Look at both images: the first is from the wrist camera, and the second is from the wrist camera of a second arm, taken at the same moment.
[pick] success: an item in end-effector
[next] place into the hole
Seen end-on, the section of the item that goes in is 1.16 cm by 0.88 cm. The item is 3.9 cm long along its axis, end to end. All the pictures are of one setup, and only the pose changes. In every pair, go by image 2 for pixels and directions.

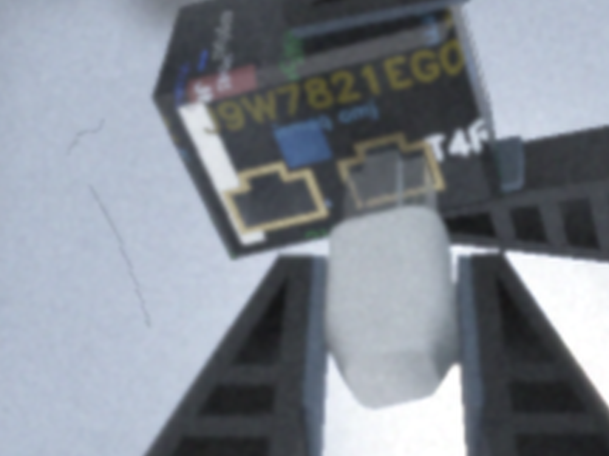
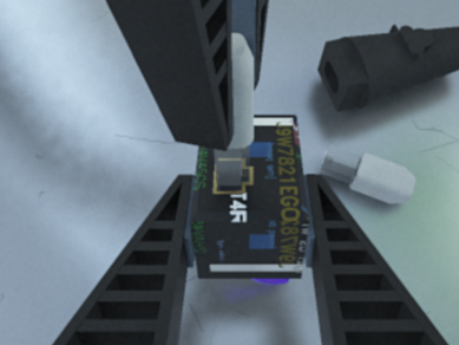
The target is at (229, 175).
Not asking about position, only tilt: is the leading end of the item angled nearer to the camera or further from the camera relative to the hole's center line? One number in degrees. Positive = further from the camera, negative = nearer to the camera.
0

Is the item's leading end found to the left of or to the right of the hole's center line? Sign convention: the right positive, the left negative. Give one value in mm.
0

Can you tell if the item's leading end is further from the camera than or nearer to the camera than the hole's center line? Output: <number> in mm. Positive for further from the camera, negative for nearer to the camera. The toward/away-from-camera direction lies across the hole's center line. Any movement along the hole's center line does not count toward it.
0

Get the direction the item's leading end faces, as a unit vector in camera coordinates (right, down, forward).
[0.01, 0.72, 0.69]

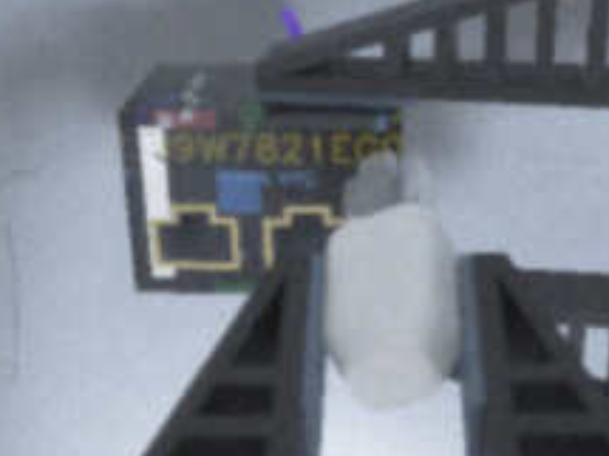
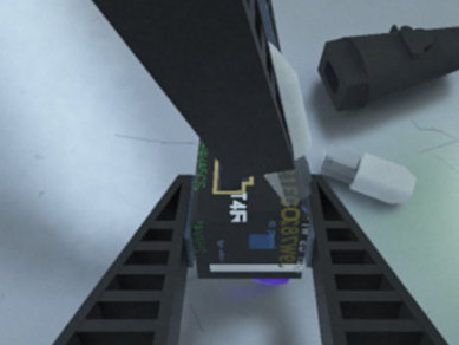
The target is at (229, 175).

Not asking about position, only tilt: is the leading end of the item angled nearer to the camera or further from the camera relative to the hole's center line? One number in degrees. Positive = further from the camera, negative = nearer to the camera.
3

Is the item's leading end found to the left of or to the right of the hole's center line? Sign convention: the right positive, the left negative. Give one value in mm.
15

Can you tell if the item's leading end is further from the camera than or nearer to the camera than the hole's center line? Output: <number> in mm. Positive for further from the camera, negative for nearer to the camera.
-13

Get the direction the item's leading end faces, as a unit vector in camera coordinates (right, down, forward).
[0.25, 0.67, 0.70]

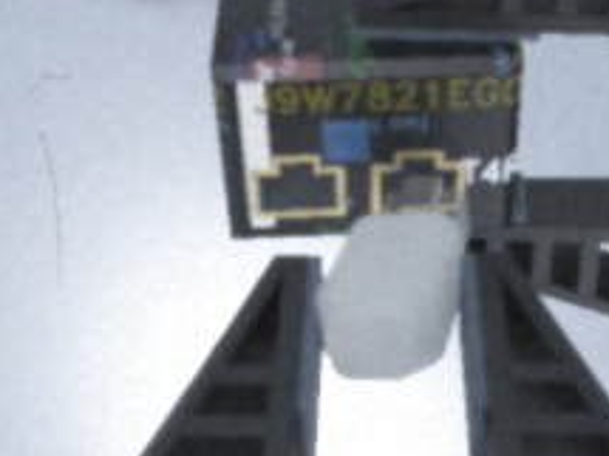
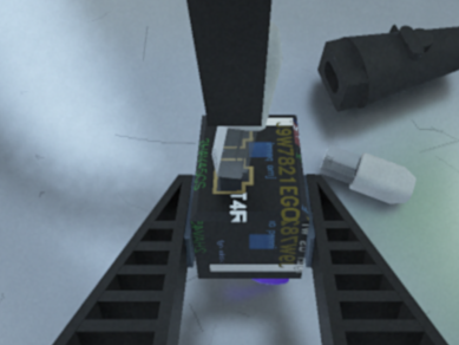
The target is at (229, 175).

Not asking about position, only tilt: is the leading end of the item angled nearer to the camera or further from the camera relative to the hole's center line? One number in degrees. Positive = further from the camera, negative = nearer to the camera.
-15

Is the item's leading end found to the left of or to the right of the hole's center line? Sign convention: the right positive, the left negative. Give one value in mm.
-1

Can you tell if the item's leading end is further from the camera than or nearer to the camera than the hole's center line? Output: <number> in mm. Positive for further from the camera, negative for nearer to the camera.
-1

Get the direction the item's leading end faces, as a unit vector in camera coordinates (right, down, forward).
[-0.21, 0.86, 0.46]

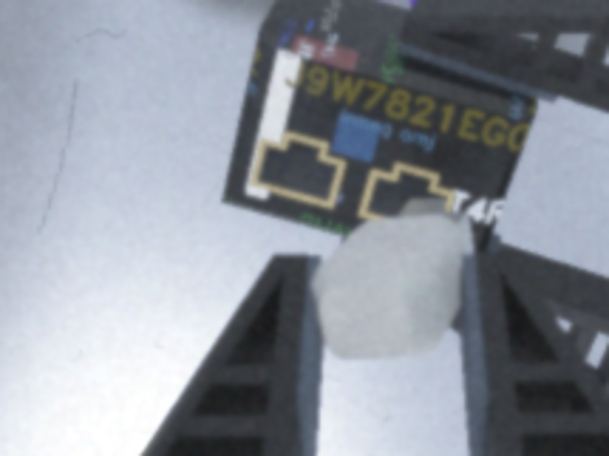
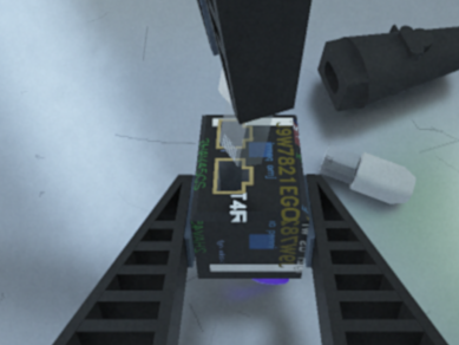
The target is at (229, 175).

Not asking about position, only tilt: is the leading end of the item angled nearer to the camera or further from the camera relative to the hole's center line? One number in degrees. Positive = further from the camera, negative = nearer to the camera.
-11

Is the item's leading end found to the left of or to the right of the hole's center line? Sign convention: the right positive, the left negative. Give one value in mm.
3

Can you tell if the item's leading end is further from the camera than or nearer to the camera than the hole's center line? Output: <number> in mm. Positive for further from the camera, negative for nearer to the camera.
-4

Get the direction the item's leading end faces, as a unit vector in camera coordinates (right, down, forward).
[-0.19, 0.83, 0.52]

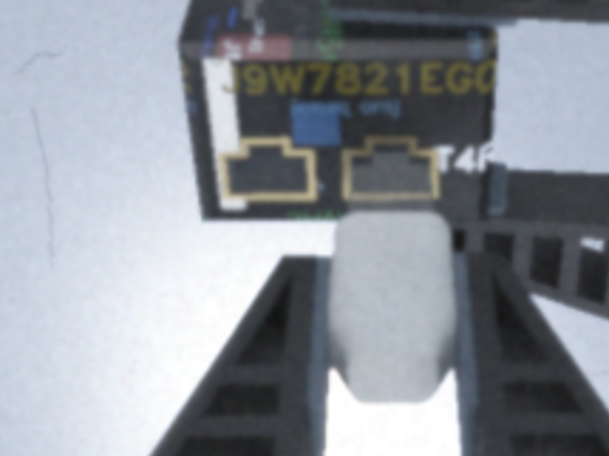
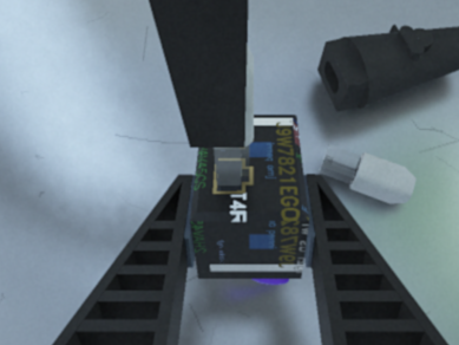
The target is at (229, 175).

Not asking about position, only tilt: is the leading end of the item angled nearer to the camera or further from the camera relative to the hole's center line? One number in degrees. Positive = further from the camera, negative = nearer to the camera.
0

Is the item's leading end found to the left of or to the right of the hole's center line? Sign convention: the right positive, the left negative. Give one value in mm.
0

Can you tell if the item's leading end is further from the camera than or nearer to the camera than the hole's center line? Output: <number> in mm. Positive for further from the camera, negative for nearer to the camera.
0

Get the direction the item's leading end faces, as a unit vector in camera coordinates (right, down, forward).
[0.01, 0.72, 0.69]
